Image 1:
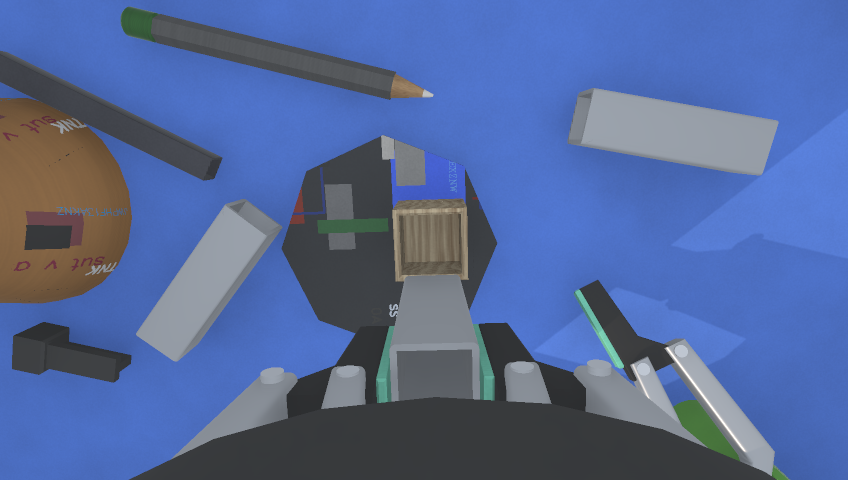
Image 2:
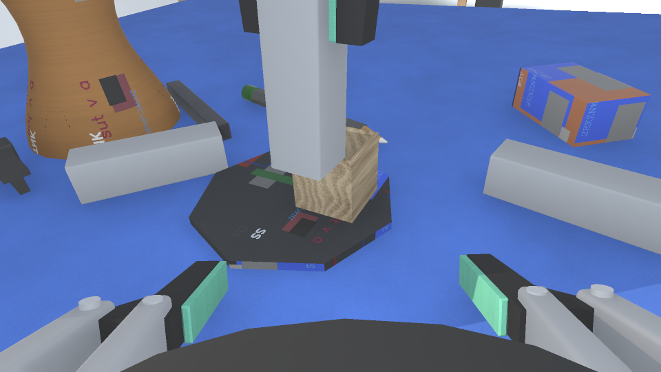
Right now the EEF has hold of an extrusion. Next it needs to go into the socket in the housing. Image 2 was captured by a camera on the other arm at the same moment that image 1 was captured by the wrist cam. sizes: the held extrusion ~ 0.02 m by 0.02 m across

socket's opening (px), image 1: [430, 245]
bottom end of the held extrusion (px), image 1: [432, 302]
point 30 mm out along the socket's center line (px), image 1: [429, 267]
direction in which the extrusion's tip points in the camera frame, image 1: [0.01, -0.15, 0.99]
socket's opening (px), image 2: [335, 139]
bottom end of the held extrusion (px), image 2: [309, 161]
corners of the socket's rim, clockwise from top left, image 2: [297, 146], [324, 124], [371, 133], [348, 158]
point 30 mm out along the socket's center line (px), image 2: [332, 64]
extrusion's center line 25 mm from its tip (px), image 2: [306, 93]
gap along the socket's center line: 1.3 mm
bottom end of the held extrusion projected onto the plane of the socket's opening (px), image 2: [309, 164]
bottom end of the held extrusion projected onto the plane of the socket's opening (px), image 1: [433, 301]
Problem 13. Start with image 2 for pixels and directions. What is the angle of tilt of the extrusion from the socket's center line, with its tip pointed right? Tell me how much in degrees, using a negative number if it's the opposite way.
-2.3
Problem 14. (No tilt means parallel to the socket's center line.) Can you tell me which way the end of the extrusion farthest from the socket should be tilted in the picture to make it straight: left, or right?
Left
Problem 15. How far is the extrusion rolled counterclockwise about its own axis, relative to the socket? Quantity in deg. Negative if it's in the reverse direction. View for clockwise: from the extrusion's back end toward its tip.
-0.2
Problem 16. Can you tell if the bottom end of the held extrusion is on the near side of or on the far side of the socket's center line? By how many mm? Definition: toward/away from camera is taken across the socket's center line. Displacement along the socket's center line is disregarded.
near side, 18.1 mm
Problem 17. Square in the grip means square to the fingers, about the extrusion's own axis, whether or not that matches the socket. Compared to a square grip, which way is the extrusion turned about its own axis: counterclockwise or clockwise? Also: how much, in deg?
0.0 degrees
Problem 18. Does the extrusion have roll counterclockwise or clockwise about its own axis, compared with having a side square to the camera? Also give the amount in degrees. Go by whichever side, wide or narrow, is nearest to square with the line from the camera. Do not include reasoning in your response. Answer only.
clockwise, 31.2 degrees
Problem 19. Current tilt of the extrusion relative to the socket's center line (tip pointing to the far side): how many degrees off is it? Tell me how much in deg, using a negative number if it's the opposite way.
-1.9
